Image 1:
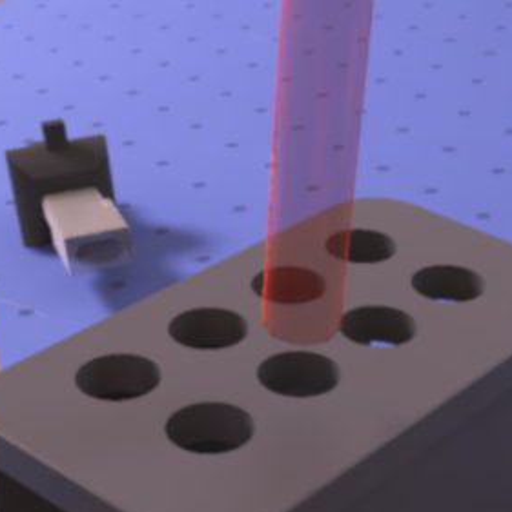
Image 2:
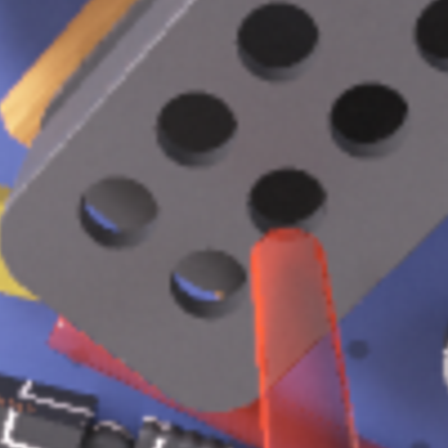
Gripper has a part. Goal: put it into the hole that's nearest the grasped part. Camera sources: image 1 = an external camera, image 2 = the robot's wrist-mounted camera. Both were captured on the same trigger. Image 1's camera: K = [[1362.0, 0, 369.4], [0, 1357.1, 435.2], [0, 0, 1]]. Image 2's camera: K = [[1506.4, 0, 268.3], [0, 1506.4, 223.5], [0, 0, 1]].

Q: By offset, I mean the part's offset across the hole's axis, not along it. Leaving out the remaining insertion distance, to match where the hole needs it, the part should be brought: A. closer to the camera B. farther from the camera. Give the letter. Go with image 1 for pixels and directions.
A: B
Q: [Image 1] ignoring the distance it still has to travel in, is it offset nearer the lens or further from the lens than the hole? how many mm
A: nearer the lens, 4.2 mm
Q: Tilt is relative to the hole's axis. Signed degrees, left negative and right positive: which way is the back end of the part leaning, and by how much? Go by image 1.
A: +3°
